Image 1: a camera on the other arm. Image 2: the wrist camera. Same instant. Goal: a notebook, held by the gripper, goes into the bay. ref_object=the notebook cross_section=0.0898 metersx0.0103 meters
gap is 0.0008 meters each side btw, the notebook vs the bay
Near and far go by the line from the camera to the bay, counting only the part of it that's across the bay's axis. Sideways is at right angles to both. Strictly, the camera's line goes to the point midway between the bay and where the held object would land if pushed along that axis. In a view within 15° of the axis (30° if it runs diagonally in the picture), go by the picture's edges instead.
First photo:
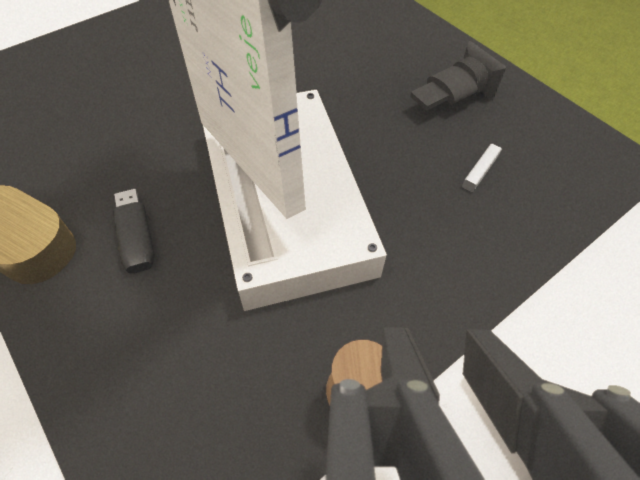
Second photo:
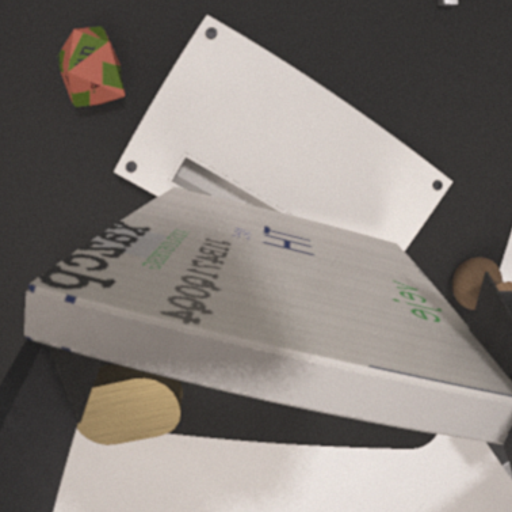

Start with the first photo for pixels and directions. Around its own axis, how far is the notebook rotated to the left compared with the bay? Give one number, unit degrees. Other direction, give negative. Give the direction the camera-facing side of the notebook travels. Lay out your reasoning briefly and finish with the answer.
Across its leading end, its midline runs from [241, 167] to [256, 160]
Matched to the bay, that would run from [240, 165] to [257, 162]
So it's rolled about 18° to the right
So: -18
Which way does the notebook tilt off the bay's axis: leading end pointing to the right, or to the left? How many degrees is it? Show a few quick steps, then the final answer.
Leading end at [249, 163]
50 mm back along its center line: [231, 72]
If it were straight, that would be at [235, 81]
The difference has a component of 2.5 px to the left
At about 2.4 px/mm, that's 2.5 / 2.4 = 1.0 mm
Its tail end leans asin(1.0 / 50) = 1° that way, so its leading end points to the right
So: Right, 1°
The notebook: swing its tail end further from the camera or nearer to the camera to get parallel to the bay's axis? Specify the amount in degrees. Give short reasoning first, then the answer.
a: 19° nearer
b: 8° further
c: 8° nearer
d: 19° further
If it were straight, the notebook would be seen about 43° from end-on
It's seen about 51° from end-on
Its tail end leans 51 - 43 = 8° further from the camera, so its leading end points nearer to the camera
So: c
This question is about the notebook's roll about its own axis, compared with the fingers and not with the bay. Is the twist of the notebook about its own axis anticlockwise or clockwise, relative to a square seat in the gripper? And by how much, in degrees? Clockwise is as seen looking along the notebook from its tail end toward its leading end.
Clockwise, 14°
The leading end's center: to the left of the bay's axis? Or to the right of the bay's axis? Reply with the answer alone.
Right
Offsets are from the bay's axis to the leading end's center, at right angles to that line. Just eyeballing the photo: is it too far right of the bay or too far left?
It's too far right.
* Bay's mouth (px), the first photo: [244, 188]
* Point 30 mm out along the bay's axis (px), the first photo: [237, 148]
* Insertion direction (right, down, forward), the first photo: [-0.02, 0.55, 0.84]
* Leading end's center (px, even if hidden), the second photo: [283, 226]
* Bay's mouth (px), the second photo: [272, 223]
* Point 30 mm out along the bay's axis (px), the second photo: [281, 245]
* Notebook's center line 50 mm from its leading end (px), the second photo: [283, 261]
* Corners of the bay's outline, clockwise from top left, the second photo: [185, 156], [364, 264], [350, 285], [171, 181]
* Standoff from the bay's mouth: 18.1 mm
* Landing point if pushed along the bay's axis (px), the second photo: [278, 214]
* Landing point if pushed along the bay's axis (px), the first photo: [252, 186]
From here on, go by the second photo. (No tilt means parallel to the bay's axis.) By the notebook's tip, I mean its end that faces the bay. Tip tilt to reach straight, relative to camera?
6° toward the camera.
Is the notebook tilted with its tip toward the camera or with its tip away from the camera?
It's tilted 6° with its tip away from the camera.
